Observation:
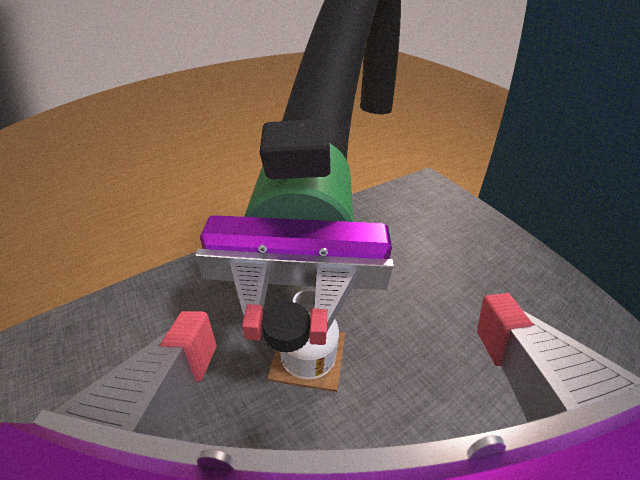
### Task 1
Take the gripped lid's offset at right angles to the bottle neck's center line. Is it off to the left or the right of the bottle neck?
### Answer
left

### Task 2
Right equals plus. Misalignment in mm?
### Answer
-13 mm

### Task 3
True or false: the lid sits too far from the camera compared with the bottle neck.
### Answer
False
